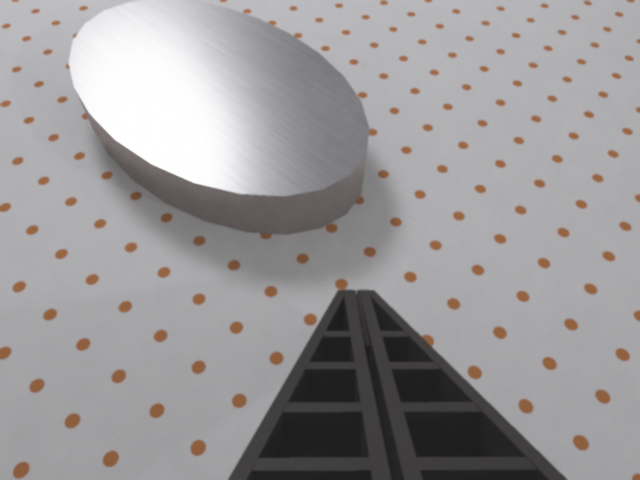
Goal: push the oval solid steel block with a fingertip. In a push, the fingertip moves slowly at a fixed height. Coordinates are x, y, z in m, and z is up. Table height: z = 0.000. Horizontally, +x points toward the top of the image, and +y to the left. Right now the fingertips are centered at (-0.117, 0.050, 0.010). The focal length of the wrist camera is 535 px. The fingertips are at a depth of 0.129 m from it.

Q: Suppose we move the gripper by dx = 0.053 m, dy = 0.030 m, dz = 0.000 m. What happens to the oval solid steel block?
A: It slides along with almost no turn.

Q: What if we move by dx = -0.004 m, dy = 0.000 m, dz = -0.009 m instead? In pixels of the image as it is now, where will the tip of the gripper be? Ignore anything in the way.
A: (353, 349)
